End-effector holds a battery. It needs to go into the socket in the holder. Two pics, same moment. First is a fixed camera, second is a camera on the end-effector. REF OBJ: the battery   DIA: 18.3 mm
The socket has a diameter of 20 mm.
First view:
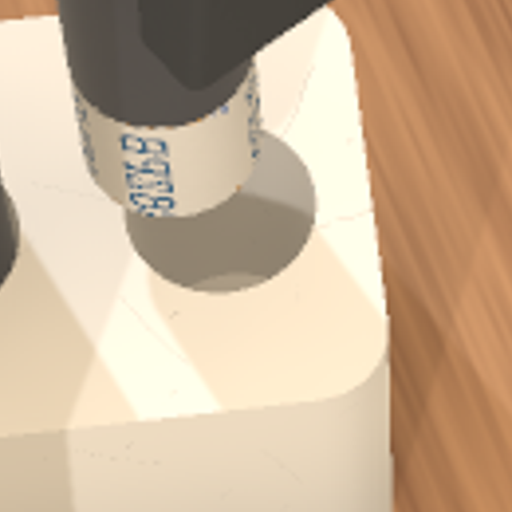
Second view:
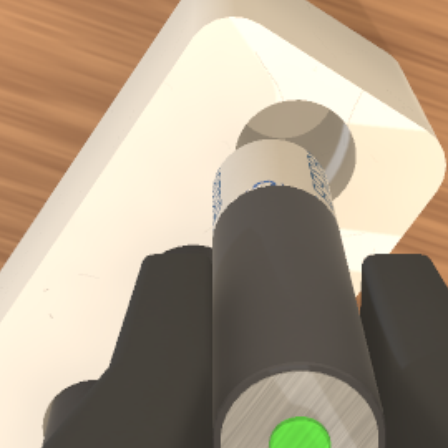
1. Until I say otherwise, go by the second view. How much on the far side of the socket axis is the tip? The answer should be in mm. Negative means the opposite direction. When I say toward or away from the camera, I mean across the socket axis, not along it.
+1.2
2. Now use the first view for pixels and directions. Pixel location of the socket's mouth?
(220, 206)
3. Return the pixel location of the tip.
(172, 139)
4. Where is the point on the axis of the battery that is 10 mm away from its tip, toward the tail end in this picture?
(165, 90)
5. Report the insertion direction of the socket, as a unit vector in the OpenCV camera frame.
[0.02, 0.55, 0.84]
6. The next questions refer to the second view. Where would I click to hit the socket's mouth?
(295, 157)
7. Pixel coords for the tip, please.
(270, 192)
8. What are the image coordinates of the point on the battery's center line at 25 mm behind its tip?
(278, 265)
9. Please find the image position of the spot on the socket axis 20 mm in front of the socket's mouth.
(304, 207)
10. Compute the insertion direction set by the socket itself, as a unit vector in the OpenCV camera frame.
[0.00, -0.29, 0.96]
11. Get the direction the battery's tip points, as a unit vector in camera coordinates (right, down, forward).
[0.00, -0.29, 0.96]
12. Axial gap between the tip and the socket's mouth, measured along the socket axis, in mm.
10.2 mm
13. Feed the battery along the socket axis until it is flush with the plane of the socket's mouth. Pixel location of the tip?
(267, 168)
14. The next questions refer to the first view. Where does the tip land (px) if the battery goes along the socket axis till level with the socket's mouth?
(178, 186)
